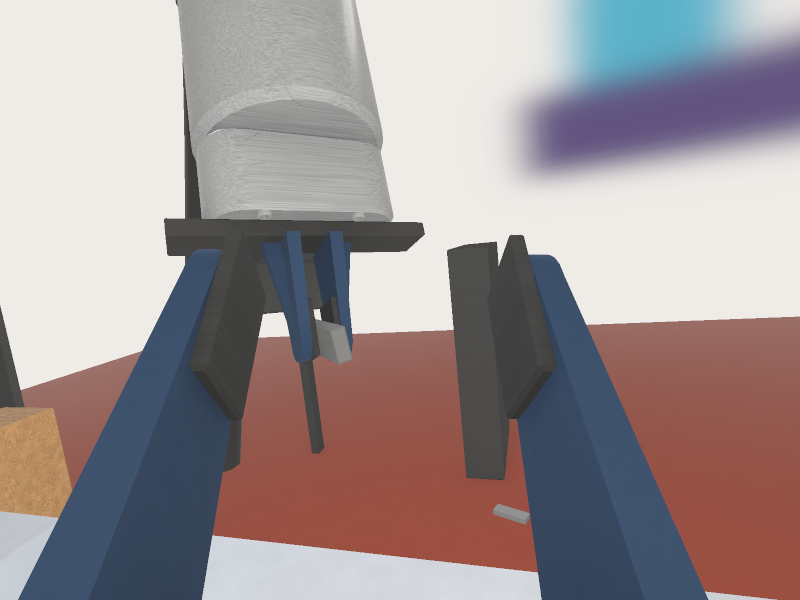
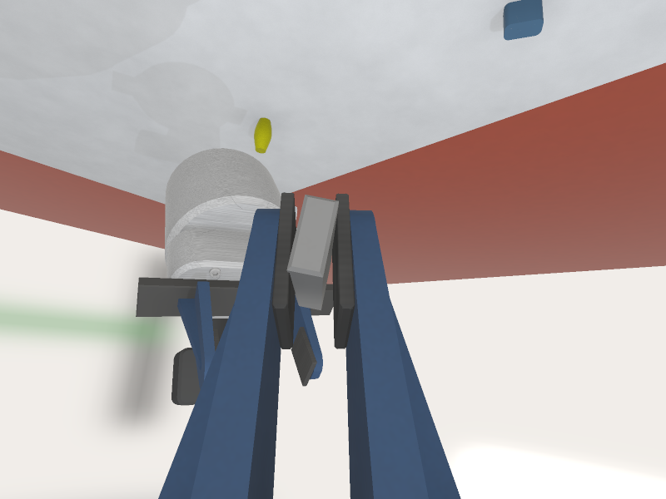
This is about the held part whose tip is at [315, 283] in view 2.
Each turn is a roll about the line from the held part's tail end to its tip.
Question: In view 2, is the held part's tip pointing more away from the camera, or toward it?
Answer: away
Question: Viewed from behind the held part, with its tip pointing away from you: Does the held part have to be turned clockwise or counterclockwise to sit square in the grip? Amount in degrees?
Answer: counterclockwise, 11 degrees
